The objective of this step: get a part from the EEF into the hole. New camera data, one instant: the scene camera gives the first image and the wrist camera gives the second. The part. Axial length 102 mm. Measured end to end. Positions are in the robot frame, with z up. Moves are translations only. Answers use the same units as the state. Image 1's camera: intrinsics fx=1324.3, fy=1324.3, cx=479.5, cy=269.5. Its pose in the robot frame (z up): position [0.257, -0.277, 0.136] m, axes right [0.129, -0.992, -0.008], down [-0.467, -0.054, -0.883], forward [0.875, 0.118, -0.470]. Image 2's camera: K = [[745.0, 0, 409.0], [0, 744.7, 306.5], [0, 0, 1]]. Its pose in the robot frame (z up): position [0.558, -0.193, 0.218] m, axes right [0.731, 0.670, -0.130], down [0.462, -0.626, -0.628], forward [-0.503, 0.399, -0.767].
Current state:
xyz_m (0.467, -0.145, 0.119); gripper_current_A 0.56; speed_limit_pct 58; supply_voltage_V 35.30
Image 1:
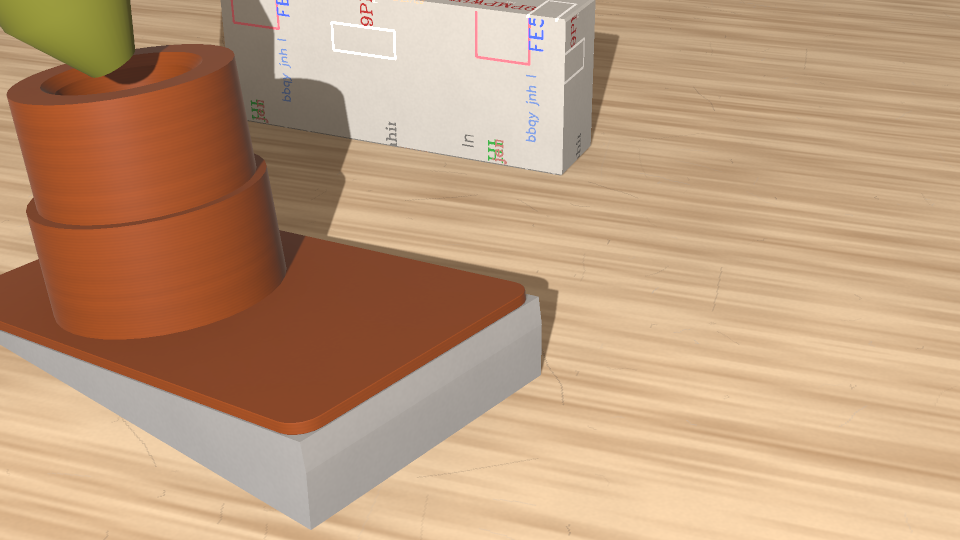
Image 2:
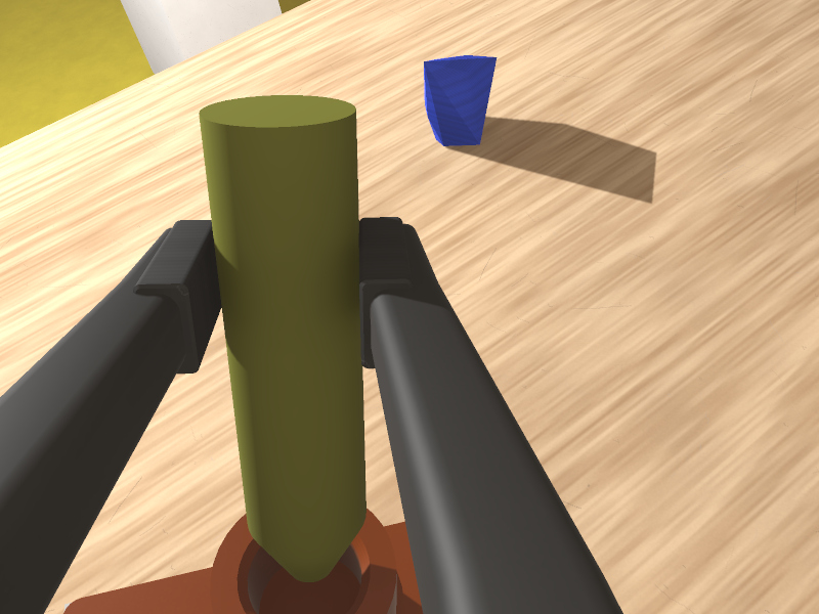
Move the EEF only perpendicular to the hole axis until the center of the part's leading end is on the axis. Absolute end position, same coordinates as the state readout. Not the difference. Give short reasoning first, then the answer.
Now at (0.467, -0.145, 0.119)
Move by (-0.001, -0.002, 0.000)
x: 0.467 - 0.001 = 0.466
y: -0.145 - 0.002 = -0.147
z: 0.119 + 0.000 = 0.119
=> (0.466, -0.147, 0.119)
